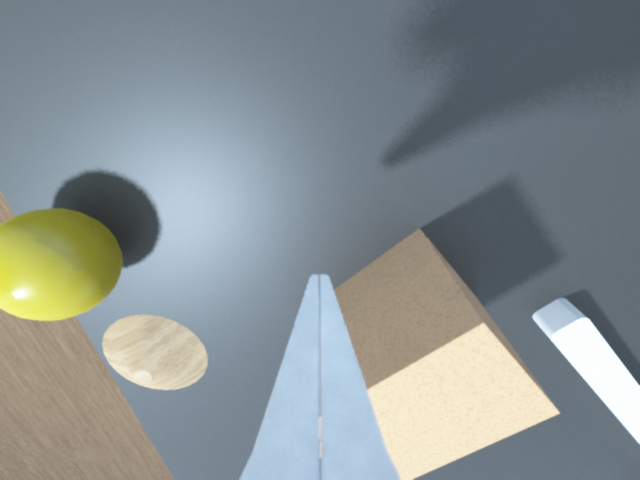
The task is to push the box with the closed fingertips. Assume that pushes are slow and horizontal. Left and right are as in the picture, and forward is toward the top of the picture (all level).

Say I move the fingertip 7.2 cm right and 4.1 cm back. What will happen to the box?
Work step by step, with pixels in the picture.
The push goes from [319, 279] to [496, 364].
In the picture, it goes mostly right.
The center of mass is at [399, 353]. Projected to the push's height, it's at [413, 401].
The push's line passes above the center of mass.
Pushing right, above the center of mass, turns it clockwise.
Answer: It slides, and turns clockwise by about 35° (seen from above).
